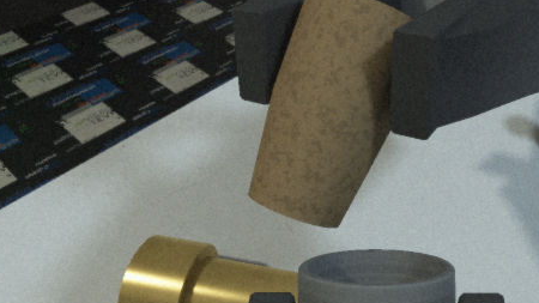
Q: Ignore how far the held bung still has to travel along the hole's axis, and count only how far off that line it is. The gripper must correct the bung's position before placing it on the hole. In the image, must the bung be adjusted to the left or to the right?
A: To the right
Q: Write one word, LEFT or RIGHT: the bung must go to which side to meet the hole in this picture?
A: RIGHT
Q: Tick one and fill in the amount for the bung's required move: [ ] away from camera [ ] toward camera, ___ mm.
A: Toward camera, 8.3 mm
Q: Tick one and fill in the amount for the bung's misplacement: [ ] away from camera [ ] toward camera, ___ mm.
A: Away from camera, 8.3 mm
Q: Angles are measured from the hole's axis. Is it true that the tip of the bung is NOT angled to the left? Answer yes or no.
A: no
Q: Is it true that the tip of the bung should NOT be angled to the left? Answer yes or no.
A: yes
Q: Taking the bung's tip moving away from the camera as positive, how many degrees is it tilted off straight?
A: 1.8°
